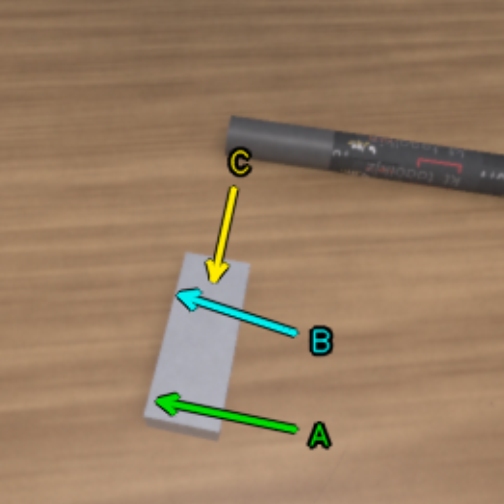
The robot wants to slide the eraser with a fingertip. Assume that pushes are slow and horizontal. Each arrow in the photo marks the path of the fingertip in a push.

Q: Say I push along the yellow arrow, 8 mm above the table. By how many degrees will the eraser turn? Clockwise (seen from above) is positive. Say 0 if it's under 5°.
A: 0
